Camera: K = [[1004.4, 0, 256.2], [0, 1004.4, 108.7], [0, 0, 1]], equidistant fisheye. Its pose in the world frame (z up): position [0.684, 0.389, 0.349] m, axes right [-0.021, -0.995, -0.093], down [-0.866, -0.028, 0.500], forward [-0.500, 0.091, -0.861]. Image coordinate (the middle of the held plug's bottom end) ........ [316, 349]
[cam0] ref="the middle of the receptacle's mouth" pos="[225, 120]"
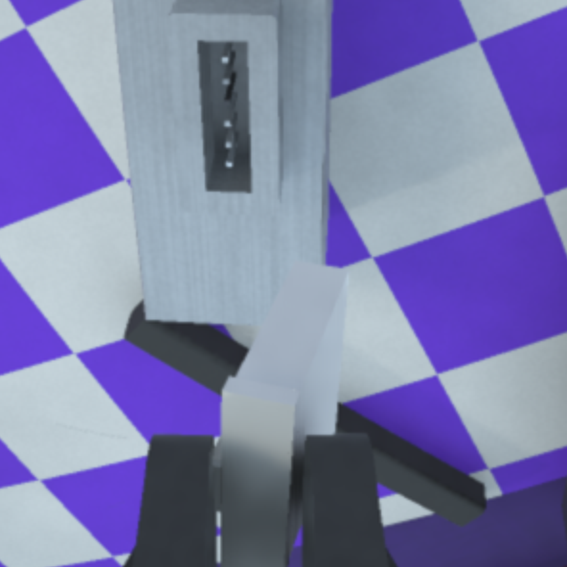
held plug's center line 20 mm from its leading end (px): [263, 476]
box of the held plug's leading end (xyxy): [286, 258, 350, 430]
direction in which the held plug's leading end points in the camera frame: [0.28, -0.37, 0.89]
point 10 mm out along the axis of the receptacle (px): [215, 164]
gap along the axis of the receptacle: 29.0 mm
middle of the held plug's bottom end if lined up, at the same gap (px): [190, 270]

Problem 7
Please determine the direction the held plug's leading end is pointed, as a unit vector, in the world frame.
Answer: [-0.13, -0.19, -0.97]

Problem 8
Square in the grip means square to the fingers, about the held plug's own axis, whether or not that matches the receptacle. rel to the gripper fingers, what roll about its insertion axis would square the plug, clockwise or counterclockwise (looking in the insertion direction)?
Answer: counterclockwise

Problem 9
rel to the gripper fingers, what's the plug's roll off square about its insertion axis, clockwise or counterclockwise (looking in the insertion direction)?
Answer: clockwise

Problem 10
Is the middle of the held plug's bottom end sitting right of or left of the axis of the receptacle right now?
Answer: right

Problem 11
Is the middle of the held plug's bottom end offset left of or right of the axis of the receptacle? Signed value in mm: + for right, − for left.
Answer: 13.7

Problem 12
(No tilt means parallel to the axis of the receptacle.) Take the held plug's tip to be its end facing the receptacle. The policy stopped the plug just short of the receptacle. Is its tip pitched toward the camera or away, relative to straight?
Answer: Its tip is pitched away from the camera.

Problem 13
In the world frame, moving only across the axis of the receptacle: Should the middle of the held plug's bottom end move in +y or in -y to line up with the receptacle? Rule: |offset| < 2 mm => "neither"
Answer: +y

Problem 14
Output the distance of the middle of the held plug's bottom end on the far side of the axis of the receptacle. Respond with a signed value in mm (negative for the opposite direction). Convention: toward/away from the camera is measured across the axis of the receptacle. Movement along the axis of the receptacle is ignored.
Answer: 8.3

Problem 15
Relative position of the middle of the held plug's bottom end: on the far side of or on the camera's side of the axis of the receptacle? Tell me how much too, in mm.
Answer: far side, 8.3 mm

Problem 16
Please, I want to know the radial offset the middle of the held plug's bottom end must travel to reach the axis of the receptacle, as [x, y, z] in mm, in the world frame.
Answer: [10.0, 12.5, 0.0]

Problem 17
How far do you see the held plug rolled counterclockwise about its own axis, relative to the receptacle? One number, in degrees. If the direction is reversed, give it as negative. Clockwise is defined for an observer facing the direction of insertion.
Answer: -1.4

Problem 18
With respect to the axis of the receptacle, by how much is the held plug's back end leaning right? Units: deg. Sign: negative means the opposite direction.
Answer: -11.7

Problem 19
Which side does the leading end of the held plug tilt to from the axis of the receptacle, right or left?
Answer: right
